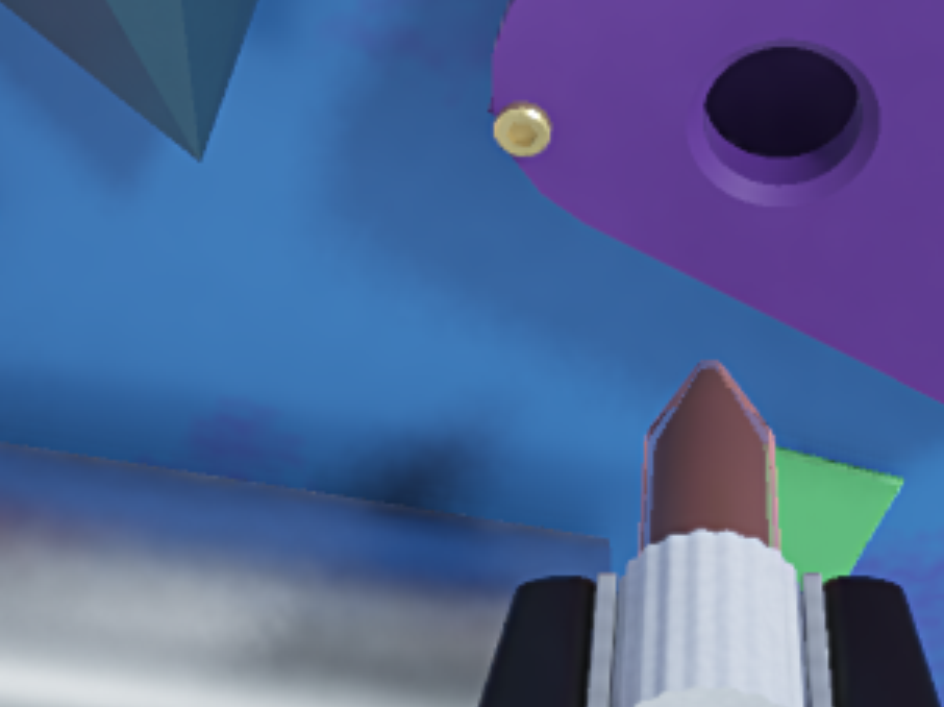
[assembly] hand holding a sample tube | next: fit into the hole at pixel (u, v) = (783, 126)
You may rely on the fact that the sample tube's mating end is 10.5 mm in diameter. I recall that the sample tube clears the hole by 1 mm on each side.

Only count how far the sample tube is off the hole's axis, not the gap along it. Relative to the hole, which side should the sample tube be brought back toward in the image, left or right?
Right
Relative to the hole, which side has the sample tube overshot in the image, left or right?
Left
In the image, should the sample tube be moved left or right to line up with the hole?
Right
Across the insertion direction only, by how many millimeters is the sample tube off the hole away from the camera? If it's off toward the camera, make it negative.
+22.2 mm
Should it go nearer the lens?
Yes
